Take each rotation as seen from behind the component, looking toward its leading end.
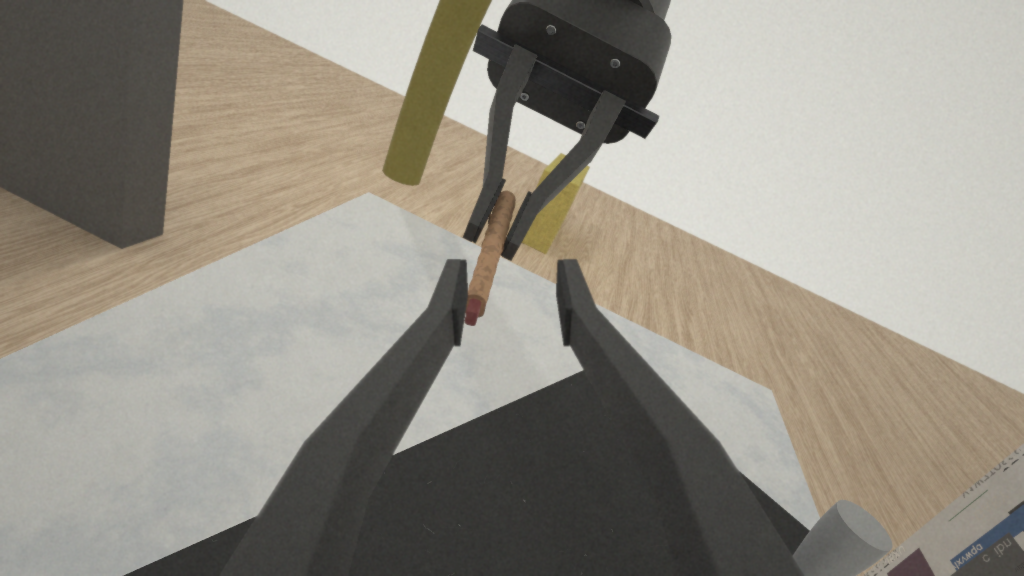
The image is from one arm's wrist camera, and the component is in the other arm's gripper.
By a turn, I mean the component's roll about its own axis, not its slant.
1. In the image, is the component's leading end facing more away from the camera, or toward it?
Toward
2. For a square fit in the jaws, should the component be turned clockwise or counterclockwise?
Counterclockwise
